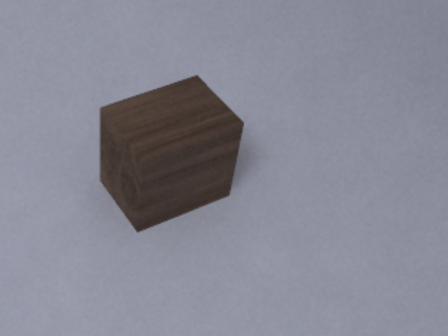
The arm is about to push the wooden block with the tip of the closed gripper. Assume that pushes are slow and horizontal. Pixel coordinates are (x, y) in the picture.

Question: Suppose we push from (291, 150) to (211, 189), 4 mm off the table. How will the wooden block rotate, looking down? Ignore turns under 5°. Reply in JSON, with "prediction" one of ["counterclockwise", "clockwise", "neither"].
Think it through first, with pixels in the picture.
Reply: In the picture, it goes mostly left.
The center of mass is at (167, 153). Projected to the push's height, it's at (165, 177).
The push's line passes below the center of mass.
Pushing left, below the center of mass, turns it clockwise.
Answer: {"prediction": "clockwise"}
